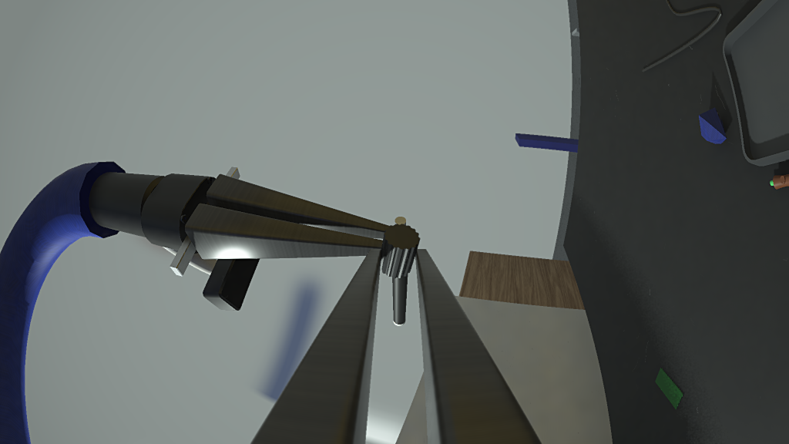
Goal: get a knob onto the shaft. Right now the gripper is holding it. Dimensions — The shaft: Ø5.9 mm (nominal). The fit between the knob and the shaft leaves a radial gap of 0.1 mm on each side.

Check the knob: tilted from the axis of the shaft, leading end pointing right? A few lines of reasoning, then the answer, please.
Leading end at (395, 265)
10 mm back along its center line: (398, 250)
If it were straight, that would be at (394, 252)
The difference has a component of 3.8 px right
At about 2.38 px/mm, that's 3.8 / 2.38 = 1.6 mm
Its rear end leans asin(1.6 / 10) = 9° that way, so its leading end points left
Answer: no
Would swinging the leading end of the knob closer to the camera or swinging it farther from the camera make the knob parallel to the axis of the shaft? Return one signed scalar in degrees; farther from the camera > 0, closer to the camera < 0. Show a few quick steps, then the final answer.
Leading end at (395, 265)
10 mm back along its center line: (398, 250)
If it were straight, that would be at (394, 252)
The difference has a component of 1.8 px farther from the camera
At about 1.9 px/mm, that's 1.8 / 1.9 = 0.9 mm
Its rear end leans asin(0.9 / 10) = 5° that way, so its leading end points closer to the camera
Answer: 5
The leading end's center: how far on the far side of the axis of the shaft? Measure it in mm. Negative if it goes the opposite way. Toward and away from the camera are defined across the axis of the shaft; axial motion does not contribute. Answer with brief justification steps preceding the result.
Leading end at (395, 265), shaft at (400, 220)
Gap along the axis ≈ 2.5 mm
Pushed straight on, it lands at (395, 268)
Its miss has a component of 47.8 px closer to the camera
Scale that way ≈ 1.62 px/mm
Offset = 47.8 / 1.62 = 29.5 mm
Answer: -29.5
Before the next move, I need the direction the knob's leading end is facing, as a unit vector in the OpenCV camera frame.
[-0.14, 0.73, 0.67]
